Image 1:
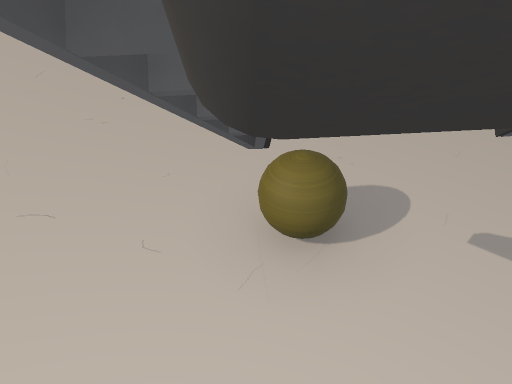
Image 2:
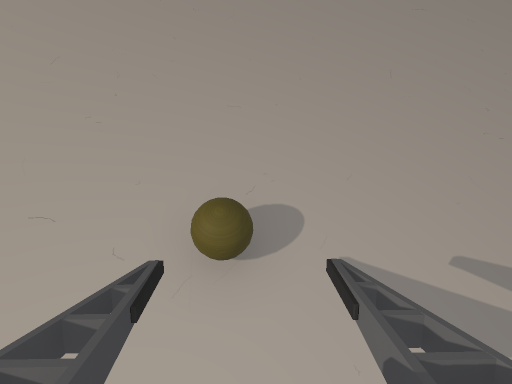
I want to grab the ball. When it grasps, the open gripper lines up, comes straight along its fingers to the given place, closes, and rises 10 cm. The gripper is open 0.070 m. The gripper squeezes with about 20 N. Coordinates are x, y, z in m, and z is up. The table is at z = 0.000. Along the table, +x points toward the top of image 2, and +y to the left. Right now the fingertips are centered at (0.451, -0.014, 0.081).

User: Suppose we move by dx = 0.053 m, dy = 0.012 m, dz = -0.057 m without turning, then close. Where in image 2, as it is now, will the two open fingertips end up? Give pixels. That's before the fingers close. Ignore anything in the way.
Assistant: (175, 231) and (282, 230)

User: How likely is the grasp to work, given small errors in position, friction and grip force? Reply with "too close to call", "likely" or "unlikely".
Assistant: too close to call

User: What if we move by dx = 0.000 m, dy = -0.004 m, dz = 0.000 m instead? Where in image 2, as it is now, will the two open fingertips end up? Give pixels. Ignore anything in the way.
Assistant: (174, 266) and (335, 265)

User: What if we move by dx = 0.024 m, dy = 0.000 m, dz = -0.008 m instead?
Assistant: (175, 229) and (317, 228)
